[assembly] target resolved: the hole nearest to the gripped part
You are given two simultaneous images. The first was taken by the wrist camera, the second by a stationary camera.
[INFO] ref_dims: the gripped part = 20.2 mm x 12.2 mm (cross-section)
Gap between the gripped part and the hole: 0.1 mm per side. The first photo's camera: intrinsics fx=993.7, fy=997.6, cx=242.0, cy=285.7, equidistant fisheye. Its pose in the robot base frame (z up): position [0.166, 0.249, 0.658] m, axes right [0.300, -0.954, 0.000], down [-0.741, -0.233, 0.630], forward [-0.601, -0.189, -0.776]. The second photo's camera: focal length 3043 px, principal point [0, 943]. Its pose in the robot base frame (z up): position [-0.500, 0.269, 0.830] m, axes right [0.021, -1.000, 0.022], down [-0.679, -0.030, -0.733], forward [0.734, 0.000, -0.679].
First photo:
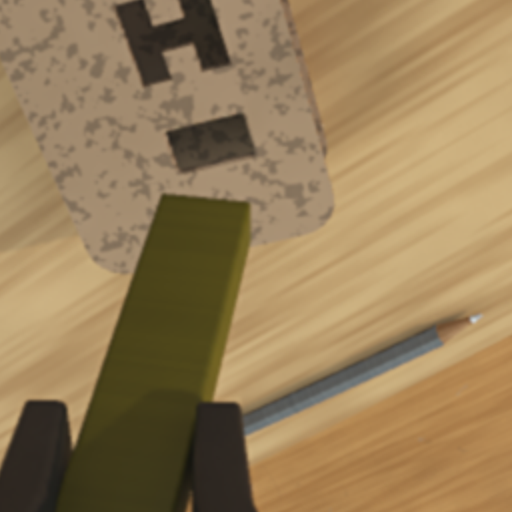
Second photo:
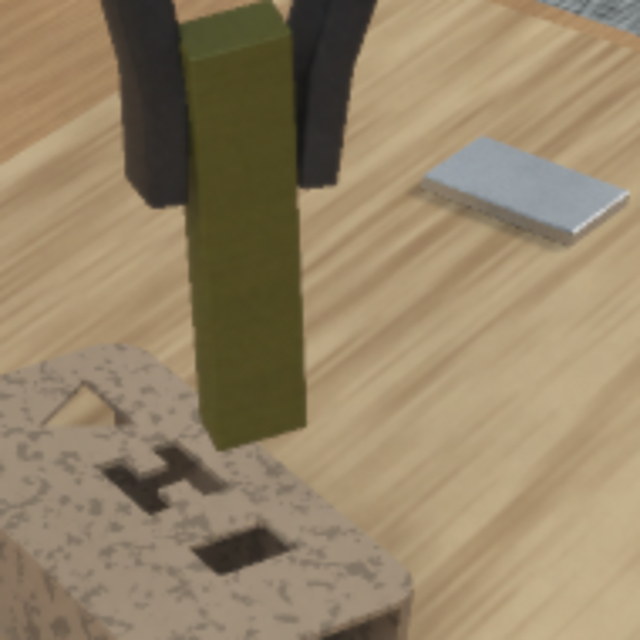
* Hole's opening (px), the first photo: [210, 144]
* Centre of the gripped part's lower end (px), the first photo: [206, 217]
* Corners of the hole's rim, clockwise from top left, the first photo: [163, 133], [243, 113], [256, 155], [178, 174]
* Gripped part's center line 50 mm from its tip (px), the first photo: [155, 392]
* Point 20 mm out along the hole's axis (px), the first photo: [208, 188]
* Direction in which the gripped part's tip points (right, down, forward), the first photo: [0.17, -0.70, 0.70]
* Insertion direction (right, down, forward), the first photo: [0.00, -0.63, 0.78]
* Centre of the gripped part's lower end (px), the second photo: [253, 423]
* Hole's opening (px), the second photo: [242, 546]
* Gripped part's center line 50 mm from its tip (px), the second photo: [242, 231]
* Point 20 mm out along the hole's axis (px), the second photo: [249, 468]
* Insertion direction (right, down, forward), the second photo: [-0.02, 0.73, 0.68]
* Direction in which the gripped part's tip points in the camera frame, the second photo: [0.11, 0.62, 0.77]
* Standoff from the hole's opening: 31.3 mm
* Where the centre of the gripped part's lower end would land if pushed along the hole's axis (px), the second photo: [242, 546]
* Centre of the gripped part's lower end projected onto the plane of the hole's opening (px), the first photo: [210, 144]
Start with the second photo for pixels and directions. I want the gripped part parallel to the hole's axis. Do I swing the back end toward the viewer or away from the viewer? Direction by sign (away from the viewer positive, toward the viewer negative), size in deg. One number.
9
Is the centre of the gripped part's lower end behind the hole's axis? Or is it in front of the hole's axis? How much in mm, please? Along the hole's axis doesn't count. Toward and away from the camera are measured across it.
0.0 mm
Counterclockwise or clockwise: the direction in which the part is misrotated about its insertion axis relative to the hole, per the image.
clockwise
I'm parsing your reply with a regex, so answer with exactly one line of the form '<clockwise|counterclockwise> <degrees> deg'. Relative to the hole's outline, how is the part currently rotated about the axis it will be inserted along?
clockwise 16 deg
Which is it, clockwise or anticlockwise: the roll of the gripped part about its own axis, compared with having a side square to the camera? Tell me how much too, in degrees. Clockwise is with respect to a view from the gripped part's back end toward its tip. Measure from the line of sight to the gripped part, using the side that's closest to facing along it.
Anticlockwise, 17°
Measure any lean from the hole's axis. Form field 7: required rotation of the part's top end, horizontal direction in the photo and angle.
Right, 6°
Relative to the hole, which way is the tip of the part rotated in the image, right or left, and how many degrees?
Right, 6 degrees
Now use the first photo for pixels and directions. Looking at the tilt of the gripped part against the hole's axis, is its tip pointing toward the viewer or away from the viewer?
Toward
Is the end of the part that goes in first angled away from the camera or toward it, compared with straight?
toward
